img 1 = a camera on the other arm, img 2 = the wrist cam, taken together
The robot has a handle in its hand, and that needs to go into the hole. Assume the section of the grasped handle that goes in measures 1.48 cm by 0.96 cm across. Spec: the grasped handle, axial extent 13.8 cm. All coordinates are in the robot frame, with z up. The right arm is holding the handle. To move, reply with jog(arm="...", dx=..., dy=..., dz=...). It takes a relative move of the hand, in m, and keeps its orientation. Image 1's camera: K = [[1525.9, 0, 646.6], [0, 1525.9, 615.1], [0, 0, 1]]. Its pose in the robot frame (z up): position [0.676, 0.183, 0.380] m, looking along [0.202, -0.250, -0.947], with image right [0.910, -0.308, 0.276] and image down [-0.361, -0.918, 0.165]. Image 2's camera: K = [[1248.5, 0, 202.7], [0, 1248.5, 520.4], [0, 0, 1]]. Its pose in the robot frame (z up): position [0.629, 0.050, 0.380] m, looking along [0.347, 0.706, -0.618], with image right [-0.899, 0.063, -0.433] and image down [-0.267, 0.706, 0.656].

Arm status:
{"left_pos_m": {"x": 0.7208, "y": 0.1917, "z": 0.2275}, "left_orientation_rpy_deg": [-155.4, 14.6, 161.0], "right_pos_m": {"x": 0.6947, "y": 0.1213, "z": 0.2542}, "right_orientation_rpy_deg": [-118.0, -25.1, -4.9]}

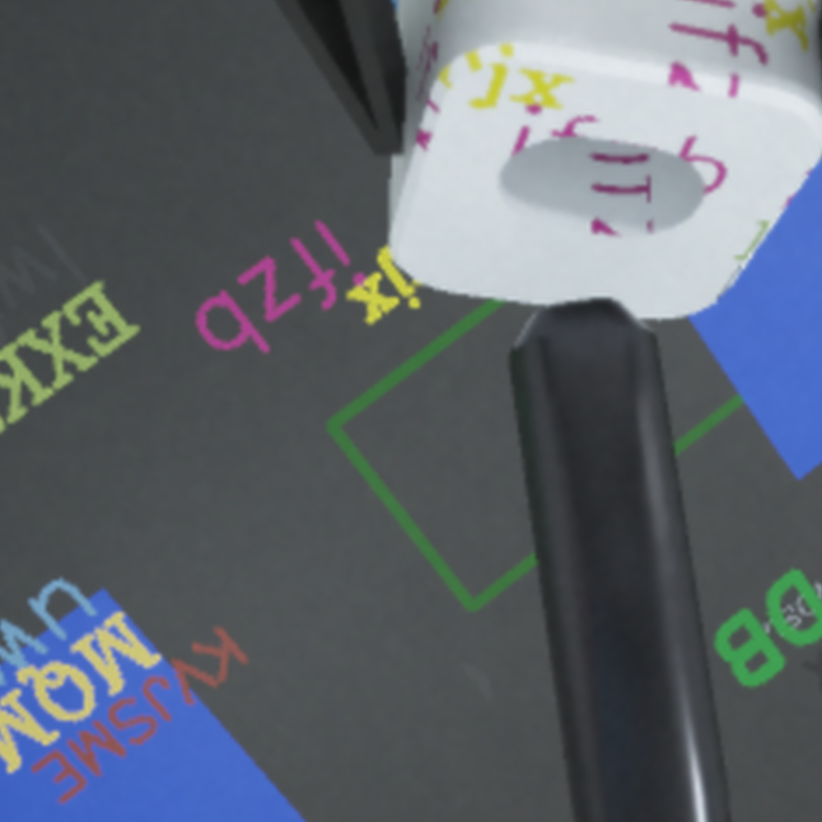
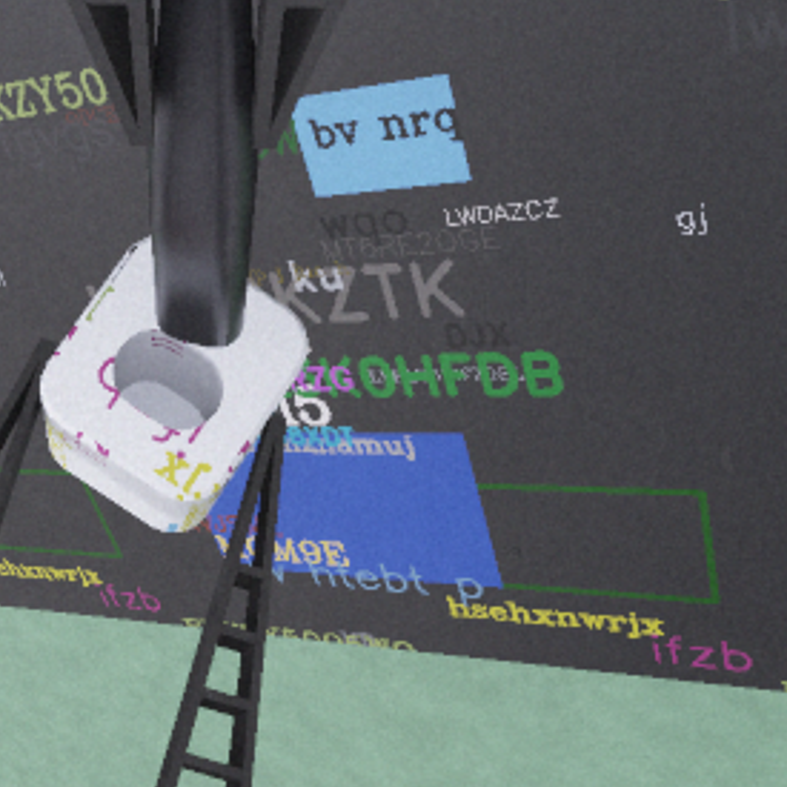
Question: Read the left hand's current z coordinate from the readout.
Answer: 0.2275 m

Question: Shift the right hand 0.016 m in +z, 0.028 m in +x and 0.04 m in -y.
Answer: jog(arm="right", dx=0.0280, dy=-0.0400, dz=0.0160)

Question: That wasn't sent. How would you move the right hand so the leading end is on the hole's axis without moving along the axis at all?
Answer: jog(arm="right", dx=0.0021, dy=0.0031, dz=0.0069)
